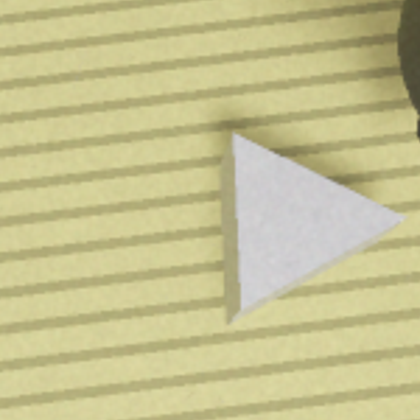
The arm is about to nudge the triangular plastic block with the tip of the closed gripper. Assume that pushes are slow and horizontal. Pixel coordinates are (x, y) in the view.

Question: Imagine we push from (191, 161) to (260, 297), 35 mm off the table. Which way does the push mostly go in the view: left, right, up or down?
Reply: down

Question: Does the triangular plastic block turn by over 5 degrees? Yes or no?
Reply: Yes
